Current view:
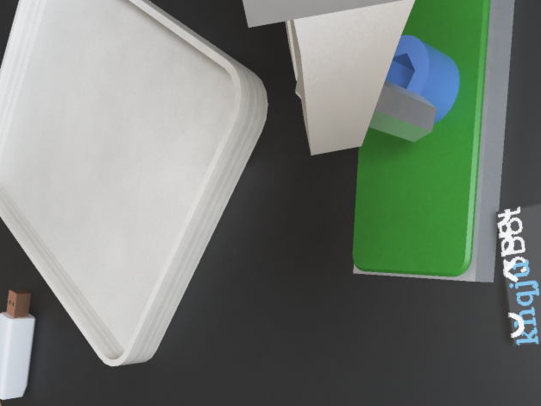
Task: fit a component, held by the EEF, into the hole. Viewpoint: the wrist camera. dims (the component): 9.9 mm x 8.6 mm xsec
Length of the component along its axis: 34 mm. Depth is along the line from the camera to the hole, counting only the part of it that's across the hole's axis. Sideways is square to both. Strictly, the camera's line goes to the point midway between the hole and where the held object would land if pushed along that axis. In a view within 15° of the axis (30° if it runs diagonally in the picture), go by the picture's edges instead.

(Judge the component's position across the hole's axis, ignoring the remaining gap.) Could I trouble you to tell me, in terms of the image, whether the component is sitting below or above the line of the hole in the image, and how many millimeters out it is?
Below, 6.7 mm

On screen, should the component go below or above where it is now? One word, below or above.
above

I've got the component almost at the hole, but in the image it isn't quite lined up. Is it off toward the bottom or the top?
bottom

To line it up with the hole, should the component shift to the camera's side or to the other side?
the other side

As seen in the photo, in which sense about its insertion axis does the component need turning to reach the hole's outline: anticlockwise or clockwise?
clockwise

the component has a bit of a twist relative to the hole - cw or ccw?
ccw
